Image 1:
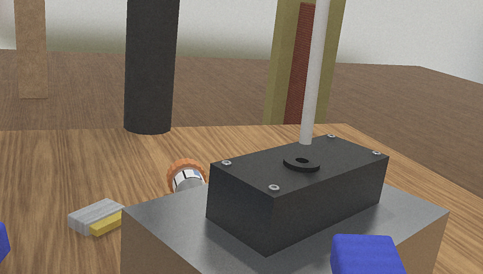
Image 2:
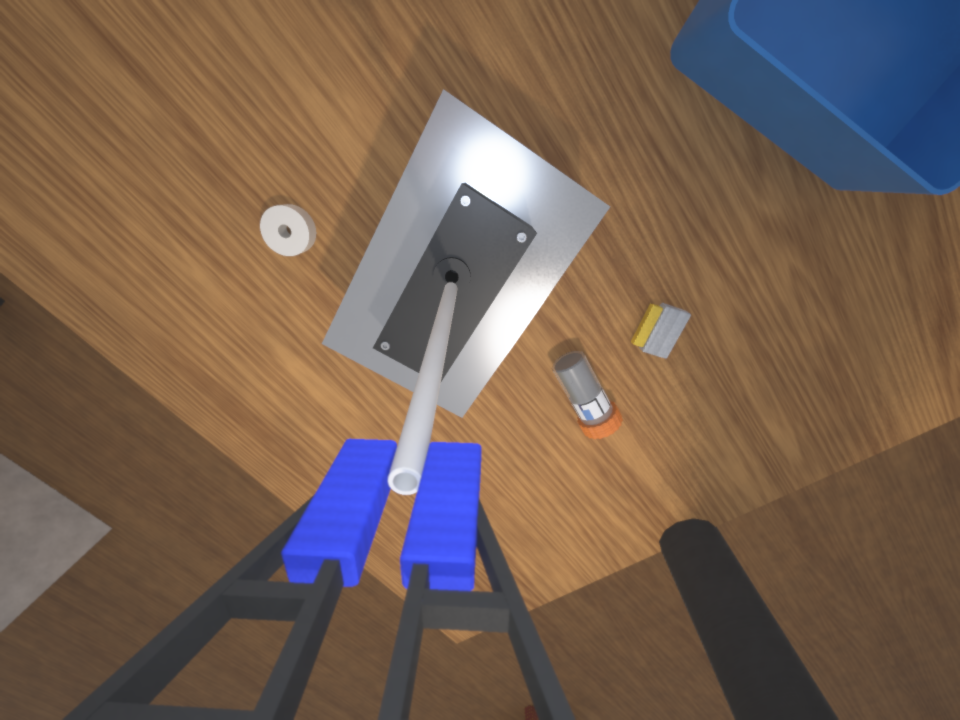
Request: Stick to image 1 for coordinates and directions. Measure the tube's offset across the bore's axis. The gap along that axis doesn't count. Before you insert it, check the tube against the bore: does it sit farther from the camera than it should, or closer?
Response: Farther

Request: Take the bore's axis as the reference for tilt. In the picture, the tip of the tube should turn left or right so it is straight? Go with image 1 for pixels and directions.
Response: left

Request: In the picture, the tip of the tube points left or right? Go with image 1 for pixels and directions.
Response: right
